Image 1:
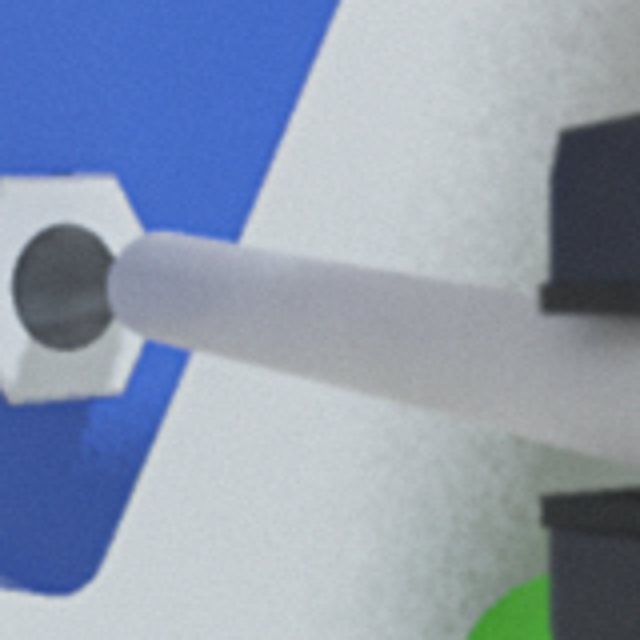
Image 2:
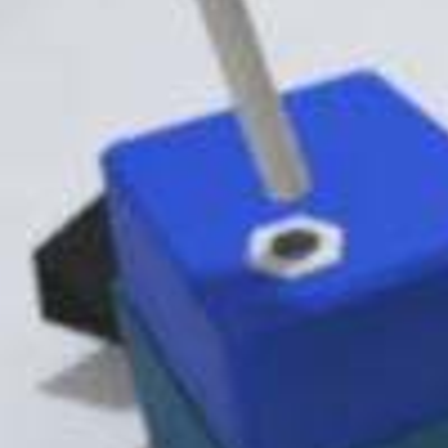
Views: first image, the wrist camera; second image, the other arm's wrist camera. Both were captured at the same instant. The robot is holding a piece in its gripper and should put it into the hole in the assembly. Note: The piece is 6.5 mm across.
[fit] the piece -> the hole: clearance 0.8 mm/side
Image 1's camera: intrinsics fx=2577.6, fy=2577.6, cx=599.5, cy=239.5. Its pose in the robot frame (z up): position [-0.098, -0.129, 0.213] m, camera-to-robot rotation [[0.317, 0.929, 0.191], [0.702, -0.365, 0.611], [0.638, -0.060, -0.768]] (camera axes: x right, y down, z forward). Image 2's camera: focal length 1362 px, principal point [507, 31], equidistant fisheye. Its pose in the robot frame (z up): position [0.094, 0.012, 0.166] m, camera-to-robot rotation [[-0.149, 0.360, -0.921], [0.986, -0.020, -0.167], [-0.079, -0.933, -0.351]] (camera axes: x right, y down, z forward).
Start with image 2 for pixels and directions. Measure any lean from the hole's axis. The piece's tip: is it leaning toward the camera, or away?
toward

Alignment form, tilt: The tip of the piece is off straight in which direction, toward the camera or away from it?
The tip is off straight by 5° toward the camera.

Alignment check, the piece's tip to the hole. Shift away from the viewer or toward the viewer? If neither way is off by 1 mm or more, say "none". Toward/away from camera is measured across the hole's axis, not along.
none

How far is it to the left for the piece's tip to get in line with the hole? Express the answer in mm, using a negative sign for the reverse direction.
0.2
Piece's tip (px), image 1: [158, 285]
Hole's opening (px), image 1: [66, 287]
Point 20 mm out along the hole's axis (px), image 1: [262, 287]
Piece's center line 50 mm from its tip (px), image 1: [604, 381]
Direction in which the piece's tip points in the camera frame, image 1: [-0.54, -0.07, 0.84]
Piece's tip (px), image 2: [289, 190]
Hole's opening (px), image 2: [295, 243]
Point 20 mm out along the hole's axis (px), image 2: [281, 128]
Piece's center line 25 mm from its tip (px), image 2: [234, 39]
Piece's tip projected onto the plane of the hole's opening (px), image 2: [296, 243]
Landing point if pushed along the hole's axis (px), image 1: [69, 285]

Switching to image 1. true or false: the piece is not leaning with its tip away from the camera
false

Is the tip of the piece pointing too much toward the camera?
No
